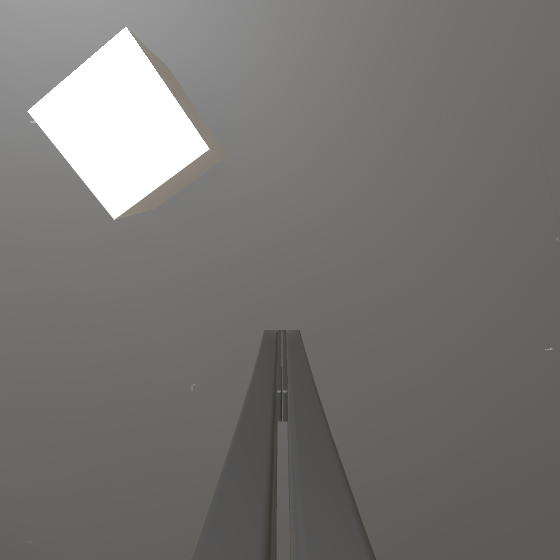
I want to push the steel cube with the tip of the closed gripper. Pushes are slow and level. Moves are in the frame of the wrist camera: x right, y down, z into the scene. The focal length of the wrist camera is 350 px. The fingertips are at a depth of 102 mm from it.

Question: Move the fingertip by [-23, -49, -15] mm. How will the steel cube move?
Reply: It slides, and turns counterclockwise by about 20° (seen from above).
